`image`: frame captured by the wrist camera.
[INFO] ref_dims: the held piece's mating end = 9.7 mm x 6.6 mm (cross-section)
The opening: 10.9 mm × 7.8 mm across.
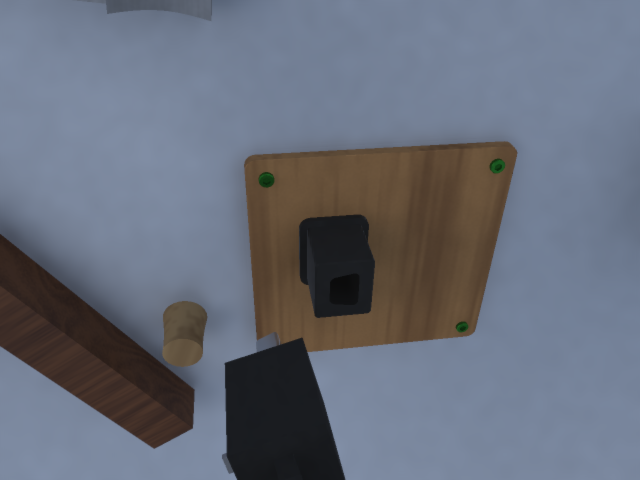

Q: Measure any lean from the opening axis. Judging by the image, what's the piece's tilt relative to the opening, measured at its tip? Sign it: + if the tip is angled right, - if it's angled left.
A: -3°
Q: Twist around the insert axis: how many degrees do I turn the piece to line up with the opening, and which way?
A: 14°, clockwise
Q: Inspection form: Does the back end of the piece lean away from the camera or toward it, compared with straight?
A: The back end leans 13° toward the camera.
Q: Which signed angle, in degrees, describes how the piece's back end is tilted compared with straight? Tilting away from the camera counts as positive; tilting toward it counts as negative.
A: -13°
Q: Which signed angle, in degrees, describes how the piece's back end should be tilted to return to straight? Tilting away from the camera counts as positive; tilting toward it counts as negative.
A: +13°
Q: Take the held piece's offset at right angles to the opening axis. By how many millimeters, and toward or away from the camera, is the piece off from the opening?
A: 14.6 mm away from the camera.
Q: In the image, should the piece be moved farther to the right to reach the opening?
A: Yes
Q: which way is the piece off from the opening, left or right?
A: left
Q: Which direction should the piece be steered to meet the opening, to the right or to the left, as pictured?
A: It should be steered to the right.
